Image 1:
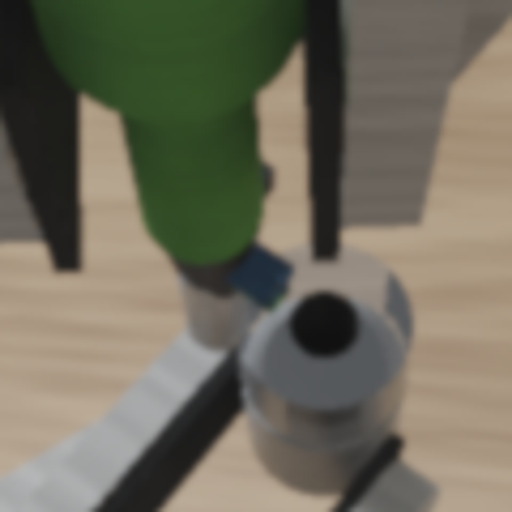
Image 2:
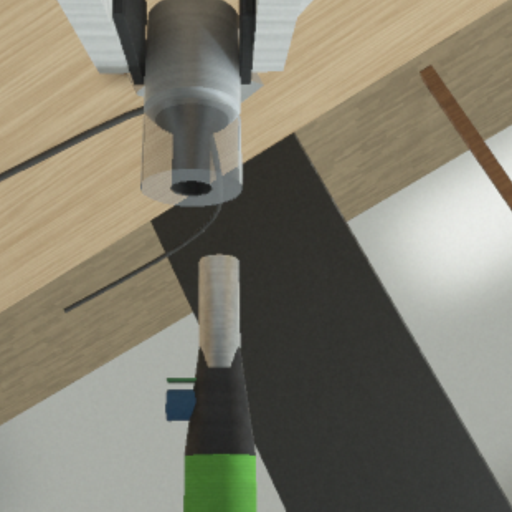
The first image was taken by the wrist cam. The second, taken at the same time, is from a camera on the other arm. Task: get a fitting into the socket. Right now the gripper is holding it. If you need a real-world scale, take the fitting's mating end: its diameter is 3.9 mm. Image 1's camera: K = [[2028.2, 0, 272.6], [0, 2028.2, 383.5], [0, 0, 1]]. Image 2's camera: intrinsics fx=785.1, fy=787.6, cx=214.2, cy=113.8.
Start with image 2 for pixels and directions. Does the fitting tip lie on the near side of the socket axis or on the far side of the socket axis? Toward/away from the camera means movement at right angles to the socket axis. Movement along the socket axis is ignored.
near side
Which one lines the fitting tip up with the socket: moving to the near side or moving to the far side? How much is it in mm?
6.5 mm to the far side
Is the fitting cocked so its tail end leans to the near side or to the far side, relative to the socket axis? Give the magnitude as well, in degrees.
0 deg
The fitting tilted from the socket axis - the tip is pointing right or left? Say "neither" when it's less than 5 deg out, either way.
neither
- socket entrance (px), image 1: (325,324)
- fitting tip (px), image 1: (218,321)
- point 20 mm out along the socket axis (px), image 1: (326,205)
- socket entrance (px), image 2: (191,188)
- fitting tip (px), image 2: (219,260)
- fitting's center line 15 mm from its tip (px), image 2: (219,421)
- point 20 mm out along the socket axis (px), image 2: (189,373)
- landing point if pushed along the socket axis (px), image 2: (218,165)
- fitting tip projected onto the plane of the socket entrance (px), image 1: (226,373)
